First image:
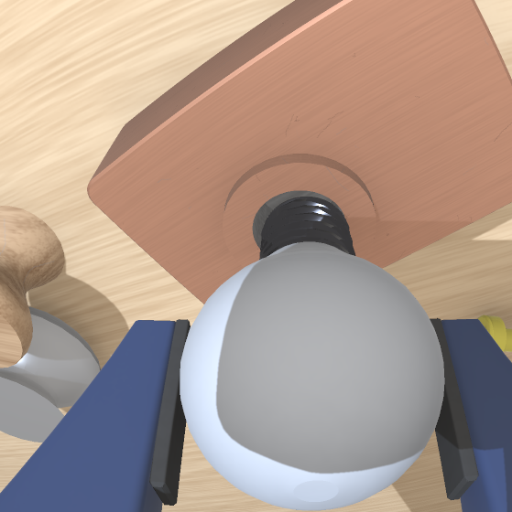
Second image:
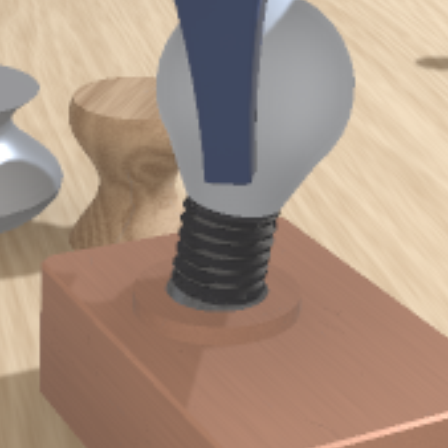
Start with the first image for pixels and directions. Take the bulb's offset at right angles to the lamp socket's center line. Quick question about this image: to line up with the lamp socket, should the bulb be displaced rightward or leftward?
It should be displaced leftward.

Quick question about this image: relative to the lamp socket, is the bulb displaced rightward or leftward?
It's displaced rightward.

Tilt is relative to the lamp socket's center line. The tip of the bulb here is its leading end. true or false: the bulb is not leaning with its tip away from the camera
false

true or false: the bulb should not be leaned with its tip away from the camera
true

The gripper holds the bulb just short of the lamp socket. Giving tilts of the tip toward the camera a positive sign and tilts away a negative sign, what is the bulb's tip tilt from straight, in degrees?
-8°
